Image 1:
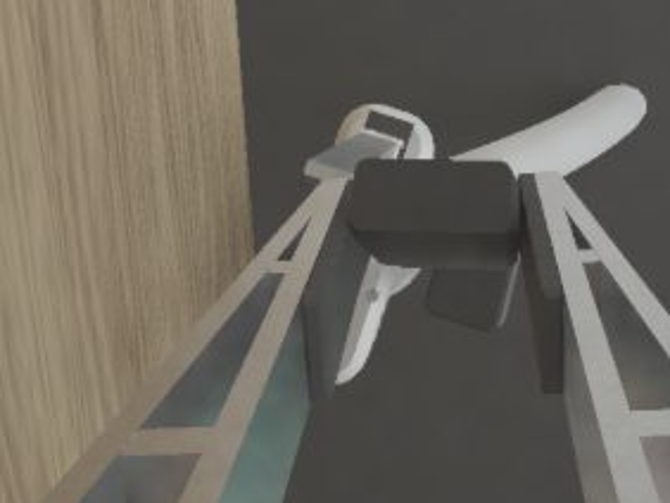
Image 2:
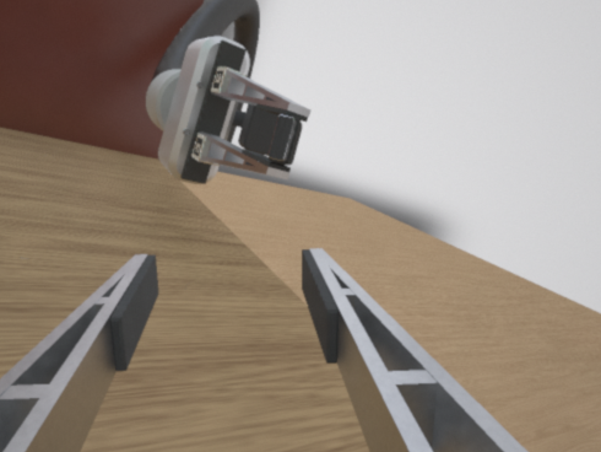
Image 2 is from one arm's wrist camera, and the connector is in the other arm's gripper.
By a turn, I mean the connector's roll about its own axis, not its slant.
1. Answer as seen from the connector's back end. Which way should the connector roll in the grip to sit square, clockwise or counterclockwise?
Counterclockwise
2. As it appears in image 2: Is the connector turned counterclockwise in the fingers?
Yes
